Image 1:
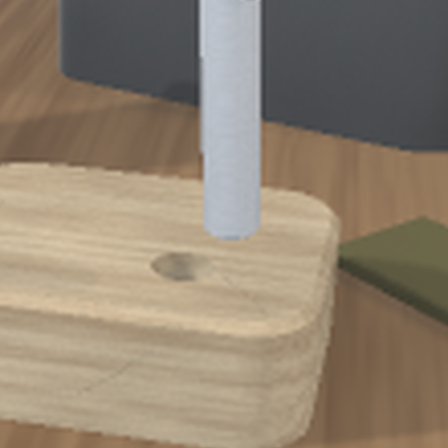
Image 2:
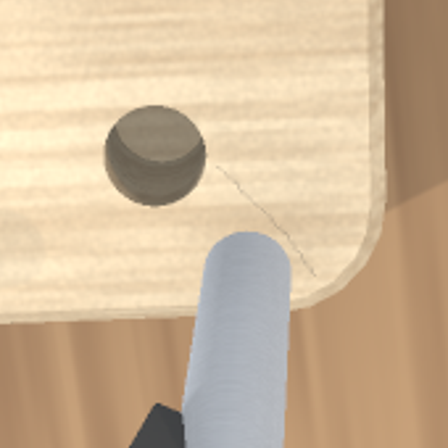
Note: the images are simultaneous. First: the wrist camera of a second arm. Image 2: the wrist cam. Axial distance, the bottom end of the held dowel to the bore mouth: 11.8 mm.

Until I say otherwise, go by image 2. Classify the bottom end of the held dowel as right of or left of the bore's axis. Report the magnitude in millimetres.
9.1 mm right
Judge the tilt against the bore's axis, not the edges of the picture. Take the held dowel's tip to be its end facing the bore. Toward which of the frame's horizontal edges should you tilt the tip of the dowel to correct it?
Toward the bottom edge
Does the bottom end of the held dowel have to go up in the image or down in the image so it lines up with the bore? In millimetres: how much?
8.3 mm up
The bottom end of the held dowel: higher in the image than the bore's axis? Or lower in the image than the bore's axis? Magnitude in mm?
8.3 mm lower
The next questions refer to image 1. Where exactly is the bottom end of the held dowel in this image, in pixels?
(231, 227)
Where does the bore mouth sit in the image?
(183, 266)
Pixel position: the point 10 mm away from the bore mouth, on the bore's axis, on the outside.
(185, 208)
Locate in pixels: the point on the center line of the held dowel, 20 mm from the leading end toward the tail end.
(230, 103)
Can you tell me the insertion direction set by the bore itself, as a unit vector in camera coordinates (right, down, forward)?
[-0.03, 0.88, 0.48]
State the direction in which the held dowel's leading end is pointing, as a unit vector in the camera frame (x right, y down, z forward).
[0.04, 0.84, 0.54]
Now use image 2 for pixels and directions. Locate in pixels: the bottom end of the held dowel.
(247, 271)
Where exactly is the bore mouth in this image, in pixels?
(154, 156)
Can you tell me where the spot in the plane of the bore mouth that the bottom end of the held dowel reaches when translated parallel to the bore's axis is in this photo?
(246, 239)
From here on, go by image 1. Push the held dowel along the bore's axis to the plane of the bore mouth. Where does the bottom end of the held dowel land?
(227, 298)
